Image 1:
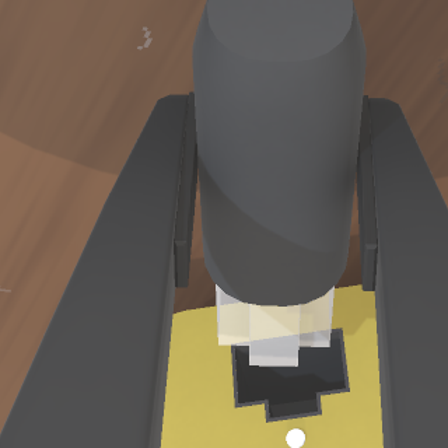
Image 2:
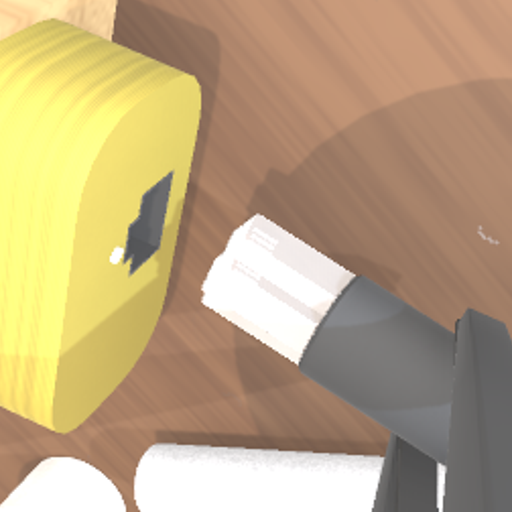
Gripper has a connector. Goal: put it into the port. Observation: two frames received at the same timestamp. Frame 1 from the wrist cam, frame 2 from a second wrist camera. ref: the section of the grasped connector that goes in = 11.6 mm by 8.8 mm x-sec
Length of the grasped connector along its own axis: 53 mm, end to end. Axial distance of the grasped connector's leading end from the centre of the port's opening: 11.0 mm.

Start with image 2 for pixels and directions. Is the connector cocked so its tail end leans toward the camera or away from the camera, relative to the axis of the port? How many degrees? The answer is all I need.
2 deg away
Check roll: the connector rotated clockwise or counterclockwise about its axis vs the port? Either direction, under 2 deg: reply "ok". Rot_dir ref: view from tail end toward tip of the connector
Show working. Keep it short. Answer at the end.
Across its tip, its midline runs from (212, 291) to (245, 221)
Matched to the port, that would run from (214, 289) to (243, 223)
So it's rolled about 6° clockwise
So: Clockwise
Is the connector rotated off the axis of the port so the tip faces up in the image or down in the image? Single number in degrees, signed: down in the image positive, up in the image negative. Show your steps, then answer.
Tip at (228, 257)
30 mm back along its center line: (428, 385)
If it were straight, that would be at (446, 352)
The difference has a component of 37.9 px down in the image
At about 8.09 px/mm, that's 37.9 / 8.09 = 4.7 mm
Its tail end leans asin(4.7 / 30) = 9° that way, so its tip points up in the image
So: -9
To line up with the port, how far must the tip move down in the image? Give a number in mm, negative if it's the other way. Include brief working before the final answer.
Tip at (228, 257), port at (151, 223)
Gap along the axis ≈ 11.0 mm
Pushed straight in, it lands at (151, 222)
Its miss has a component of 0.3 px up in the image
Scale that way ≈ 7.9 px/mm
Offset = 0.3 / 7.9 = 0.0 mm
So: 0.0
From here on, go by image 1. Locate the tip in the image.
(274, 318)
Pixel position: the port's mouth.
(289, 367)
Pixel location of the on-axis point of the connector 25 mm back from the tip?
(276, 194)
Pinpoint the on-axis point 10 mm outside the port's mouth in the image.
(276, 322)
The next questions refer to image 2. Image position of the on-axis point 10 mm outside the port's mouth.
(221, 254)
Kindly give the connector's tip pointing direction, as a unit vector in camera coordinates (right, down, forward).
[-0.84, -0.54, 0.06]
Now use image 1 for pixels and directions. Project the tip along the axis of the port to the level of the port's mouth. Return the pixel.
(288, 367)
